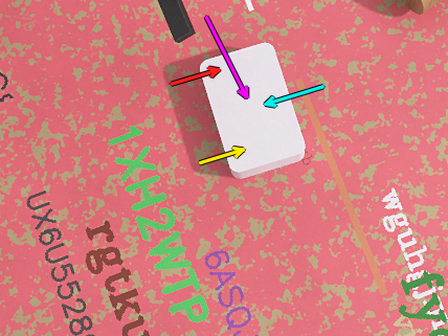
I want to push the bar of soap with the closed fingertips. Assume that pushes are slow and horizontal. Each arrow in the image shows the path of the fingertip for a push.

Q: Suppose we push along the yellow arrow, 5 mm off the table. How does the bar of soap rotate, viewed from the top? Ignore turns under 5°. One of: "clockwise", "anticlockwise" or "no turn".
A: anticlockwise
